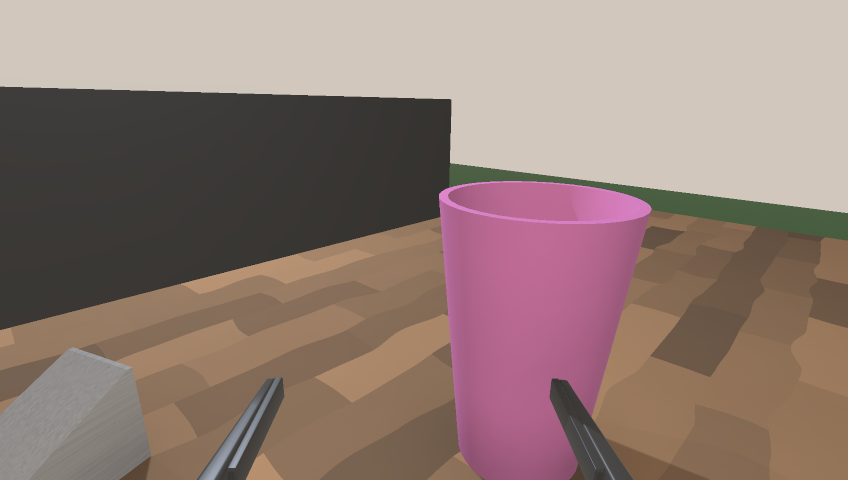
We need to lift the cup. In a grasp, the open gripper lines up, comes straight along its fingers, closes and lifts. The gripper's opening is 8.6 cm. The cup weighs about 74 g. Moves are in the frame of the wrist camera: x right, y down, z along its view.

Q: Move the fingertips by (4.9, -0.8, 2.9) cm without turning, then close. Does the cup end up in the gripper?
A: Yes.

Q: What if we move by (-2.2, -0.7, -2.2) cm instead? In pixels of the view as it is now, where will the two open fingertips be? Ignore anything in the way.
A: (176, 386) and (492, 388)

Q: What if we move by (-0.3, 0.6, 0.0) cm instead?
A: (275, 404) and (541, 406)

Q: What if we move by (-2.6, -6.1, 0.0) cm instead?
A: (203, 198) and (470, 200)

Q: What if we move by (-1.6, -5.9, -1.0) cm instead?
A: (219, 200) and (505, 203)

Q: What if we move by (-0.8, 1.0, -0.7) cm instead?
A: (251, 427) and (531, 428)

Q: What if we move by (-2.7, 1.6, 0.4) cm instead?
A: (208, 429) and (466, 430)
